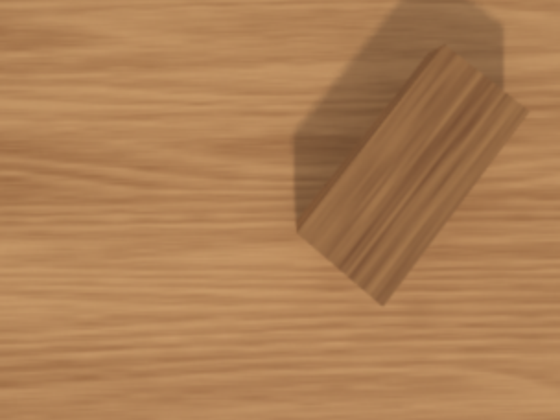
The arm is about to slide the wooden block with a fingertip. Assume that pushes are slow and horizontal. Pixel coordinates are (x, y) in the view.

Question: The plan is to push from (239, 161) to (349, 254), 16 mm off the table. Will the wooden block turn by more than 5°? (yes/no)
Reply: yes
